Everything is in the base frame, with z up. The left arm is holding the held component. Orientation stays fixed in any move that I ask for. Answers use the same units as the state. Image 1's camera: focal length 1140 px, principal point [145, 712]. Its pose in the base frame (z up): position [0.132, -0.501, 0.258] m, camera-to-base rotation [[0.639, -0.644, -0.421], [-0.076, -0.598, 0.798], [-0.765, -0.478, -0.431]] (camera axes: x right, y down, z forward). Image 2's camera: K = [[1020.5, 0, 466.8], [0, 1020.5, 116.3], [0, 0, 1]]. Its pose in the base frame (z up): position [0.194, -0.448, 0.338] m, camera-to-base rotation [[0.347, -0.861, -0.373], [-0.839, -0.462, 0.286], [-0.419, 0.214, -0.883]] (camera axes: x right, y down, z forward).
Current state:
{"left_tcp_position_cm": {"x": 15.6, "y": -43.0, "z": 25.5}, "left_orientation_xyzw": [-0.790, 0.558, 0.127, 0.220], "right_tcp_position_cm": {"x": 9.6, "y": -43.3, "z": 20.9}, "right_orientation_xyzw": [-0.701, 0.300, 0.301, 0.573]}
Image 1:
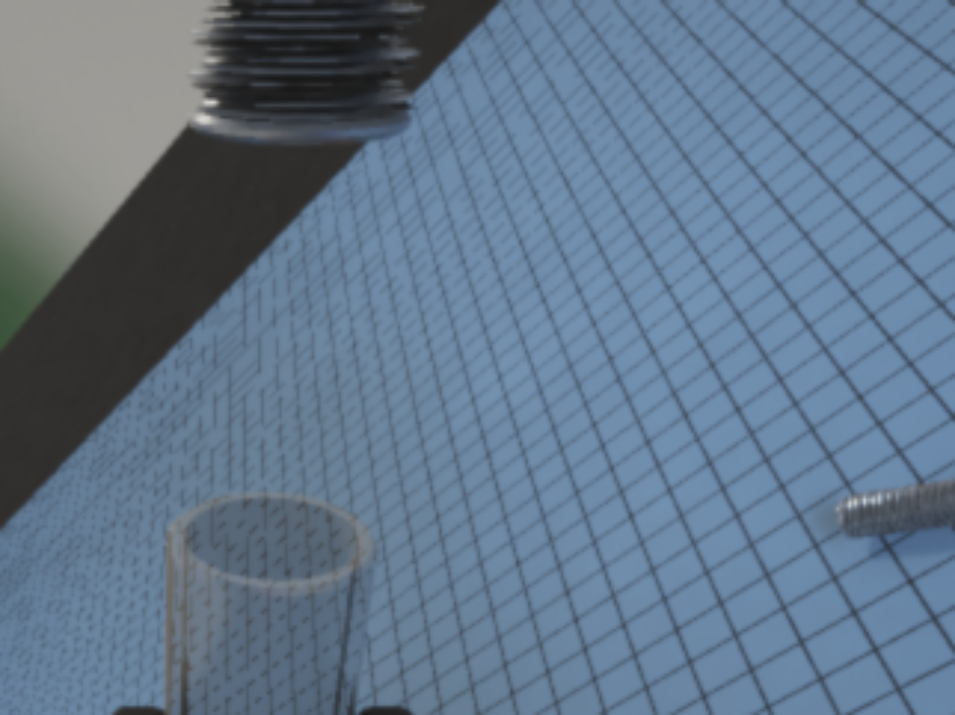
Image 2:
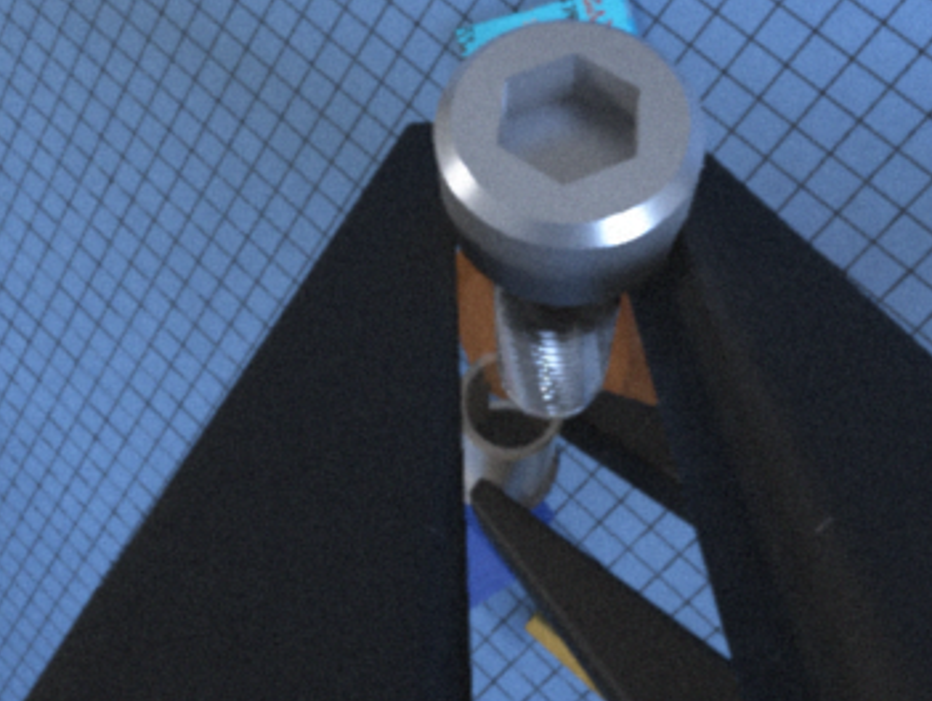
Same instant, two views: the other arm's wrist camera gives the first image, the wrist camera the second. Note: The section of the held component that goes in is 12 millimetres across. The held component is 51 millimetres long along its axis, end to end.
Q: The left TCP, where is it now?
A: {"x": 15.6, "y": -43.0, "z": 25.5}

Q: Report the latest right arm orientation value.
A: [-0.701, 0.300, 0.301, 0.573]

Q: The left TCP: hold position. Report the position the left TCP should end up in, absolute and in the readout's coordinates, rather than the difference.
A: {"x": 15.6, "y": -43.0, "z": 25.5}

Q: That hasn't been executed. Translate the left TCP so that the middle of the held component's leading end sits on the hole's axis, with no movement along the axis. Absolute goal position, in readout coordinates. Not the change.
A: {"x": 15.7, "y": -42.5, "z": 25.4}
